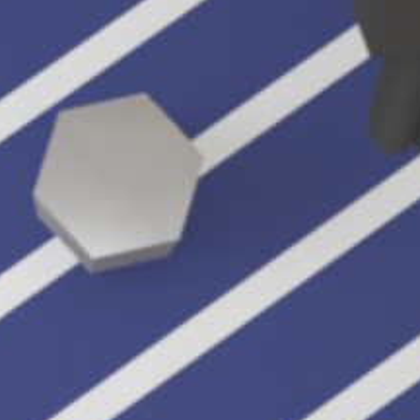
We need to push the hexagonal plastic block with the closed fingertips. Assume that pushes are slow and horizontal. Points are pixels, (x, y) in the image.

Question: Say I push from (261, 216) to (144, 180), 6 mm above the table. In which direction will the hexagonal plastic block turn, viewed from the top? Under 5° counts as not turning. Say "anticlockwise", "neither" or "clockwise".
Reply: anticlockwise
